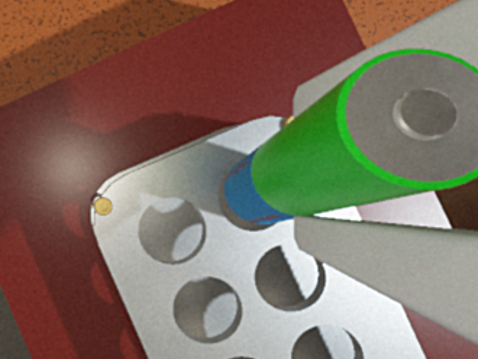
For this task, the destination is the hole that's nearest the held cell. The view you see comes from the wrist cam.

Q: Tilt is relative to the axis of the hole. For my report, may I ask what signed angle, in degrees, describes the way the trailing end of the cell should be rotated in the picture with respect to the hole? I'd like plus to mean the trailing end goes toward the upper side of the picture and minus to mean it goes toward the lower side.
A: -10°
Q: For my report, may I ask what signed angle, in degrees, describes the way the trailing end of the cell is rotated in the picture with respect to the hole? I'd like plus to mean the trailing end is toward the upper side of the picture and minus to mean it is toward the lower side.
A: +10°
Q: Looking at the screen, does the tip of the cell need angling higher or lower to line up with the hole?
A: Higher
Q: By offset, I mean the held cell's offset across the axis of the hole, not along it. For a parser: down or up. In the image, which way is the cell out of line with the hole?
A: up
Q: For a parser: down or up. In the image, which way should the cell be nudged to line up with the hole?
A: down
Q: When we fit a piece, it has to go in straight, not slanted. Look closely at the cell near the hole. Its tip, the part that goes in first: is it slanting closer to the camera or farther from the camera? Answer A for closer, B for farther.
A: B
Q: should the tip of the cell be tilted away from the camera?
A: no
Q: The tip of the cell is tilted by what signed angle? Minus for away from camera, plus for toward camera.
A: -8°
